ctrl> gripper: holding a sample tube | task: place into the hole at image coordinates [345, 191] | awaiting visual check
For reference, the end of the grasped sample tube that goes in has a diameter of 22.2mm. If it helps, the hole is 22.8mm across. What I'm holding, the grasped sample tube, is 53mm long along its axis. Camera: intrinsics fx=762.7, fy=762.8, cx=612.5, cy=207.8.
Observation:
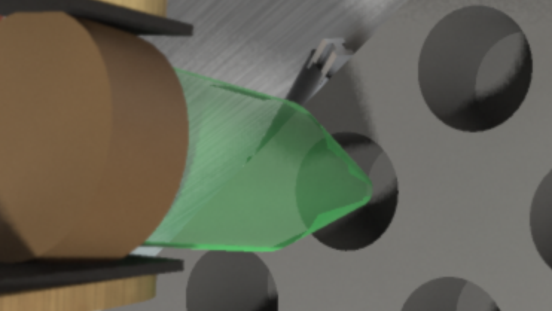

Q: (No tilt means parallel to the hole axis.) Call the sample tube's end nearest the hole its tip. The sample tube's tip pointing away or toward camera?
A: toward
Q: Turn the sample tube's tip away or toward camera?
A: away
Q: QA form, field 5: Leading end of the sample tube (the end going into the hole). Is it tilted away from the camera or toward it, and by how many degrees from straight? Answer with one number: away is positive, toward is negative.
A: -4°
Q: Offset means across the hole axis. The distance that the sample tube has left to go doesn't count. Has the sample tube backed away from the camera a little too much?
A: No
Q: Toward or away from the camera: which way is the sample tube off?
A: Toward the camera
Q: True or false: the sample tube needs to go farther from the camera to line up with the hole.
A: True
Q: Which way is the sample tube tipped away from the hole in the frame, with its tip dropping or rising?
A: dropping
